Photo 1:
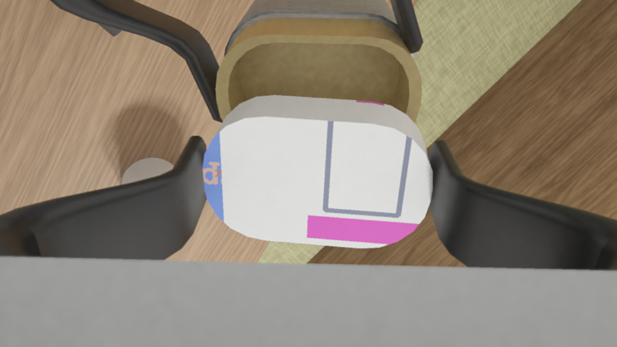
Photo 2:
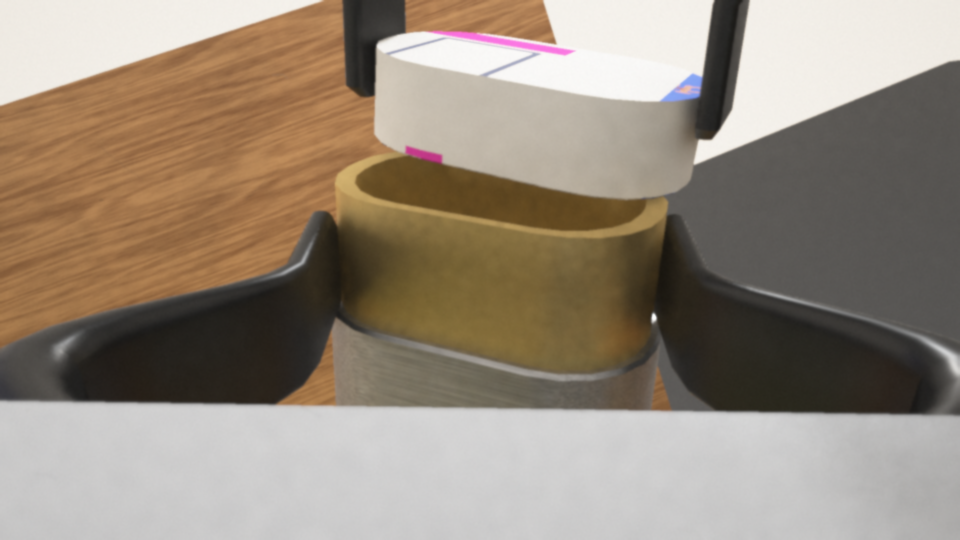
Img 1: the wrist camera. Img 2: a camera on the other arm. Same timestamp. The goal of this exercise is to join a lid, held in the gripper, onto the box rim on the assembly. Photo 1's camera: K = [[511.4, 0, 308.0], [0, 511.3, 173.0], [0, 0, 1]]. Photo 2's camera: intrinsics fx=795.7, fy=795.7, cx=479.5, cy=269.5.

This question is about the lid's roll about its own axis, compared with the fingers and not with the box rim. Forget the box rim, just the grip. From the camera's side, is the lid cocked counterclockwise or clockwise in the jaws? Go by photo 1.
clockwise
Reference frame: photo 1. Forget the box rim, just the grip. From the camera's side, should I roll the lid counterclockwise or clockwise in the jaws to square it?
counterclockwise
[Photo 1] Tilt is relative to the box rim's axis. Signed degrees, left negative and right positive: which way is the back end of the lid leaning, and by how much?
-4°
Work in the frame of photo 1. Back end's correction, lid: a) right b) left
a
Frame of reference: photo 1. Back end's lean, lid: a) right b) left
b
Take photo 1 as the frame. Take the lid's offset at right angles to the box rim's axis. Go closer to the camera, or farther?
Closer.
